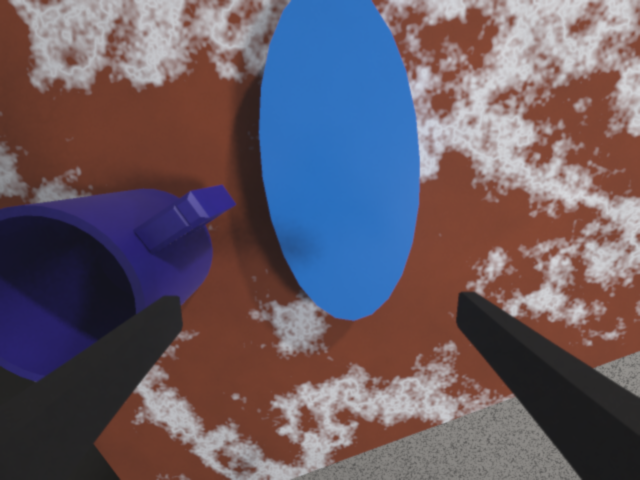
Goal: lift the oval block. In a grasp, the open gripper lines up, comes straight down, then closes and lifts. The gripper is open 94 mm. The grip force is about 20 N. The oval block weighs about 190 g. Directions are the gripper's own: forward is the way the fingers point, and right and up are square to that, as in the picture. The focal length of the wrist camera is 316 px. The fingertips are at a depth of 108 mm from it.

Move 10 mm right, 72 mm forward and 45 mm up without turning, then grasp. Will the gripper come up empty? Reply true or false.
false

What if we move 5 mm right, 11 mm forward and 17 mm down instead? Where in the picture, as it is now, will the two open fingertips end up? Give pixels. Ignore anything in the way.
[212, 337] and [454, 333]

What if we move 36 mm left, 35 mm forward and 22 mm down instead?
[141, 320] and [343, 318]

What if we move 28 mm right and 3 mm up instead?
[262, 301] and [539, 298]

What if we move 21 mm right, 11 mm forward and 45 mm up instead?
[241, 174] and [516, 171]
